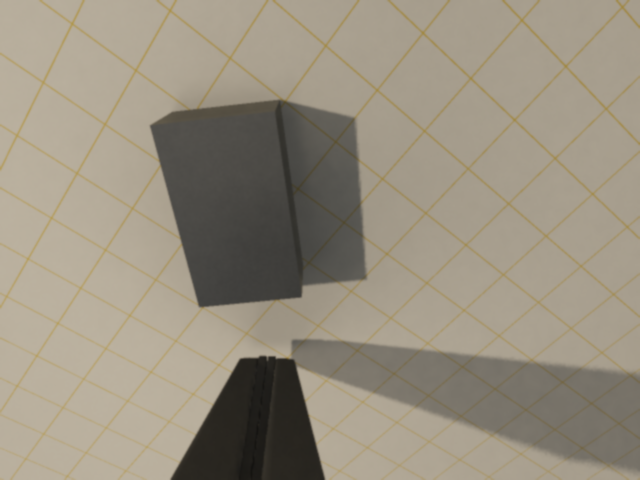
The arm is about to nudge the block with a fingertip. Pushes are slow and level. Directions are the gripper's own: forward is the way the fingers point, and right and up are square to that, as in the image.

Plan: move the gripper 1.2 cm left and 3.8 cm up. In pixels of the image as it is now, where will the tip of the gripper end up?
[218, 250]

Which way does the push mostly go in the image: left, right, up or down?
up

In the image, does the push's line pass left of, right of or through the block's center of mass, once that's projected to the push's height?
Left of it

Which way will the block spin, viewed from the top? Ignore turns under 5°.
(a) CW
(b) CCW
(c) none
a

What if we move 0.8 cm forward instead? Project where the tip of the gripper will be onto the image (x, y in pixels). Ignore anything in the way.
[270, 349]

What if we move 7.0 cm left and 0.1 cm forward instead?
[23, 362]
